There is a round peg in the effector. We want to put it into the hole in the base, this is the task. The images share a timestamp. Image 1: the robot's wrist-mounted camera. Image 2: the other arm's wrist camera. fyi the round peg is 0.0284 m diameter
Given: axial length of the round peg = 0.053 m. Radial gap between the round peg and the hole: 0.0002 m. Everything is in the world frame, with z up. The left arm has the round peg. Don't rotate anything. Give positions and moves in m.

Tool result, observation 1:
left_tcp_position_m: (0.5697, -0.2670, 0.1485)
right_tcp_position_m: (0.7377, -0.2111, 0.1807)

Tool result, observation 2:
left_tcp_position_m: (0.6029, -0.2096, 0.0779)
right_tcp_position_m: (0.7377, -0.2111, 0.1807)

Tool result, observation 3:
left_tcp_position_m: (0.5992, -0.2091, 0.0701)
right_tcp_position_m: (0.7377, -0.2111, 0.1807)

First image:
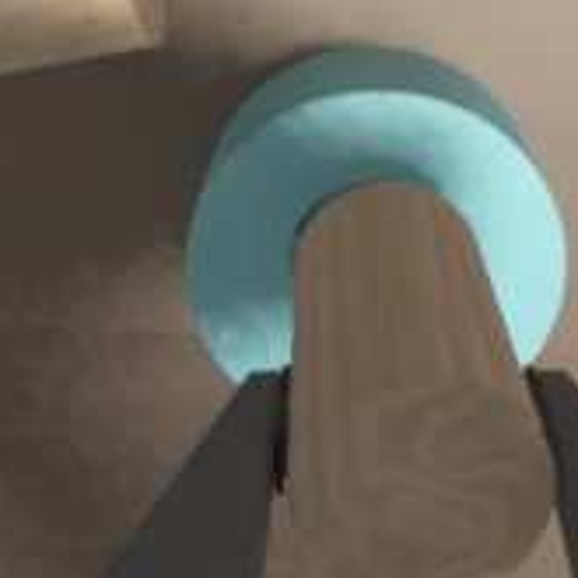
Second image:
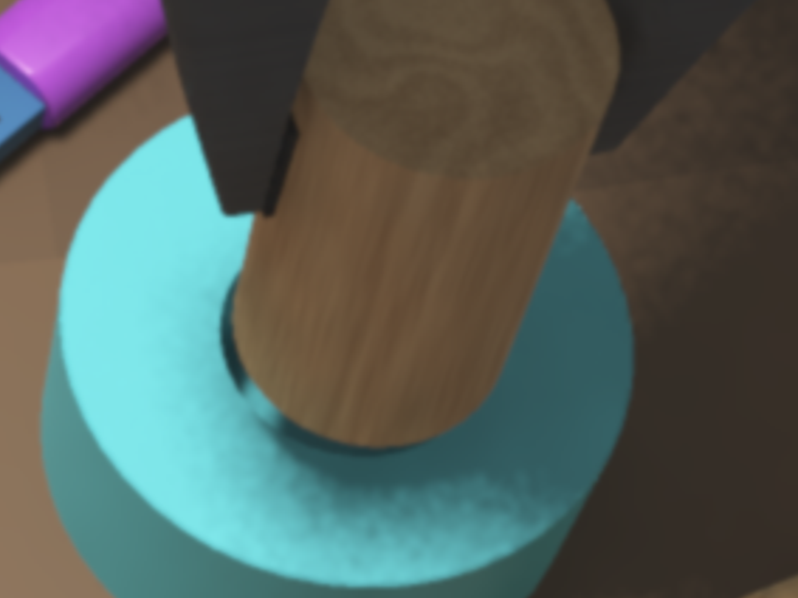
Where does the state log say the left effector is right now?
(0.5992, -0.2091, 0.0701)

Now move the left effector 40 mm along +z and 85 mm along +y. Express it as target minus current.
(0.0000, 0.0850, 0.0400)
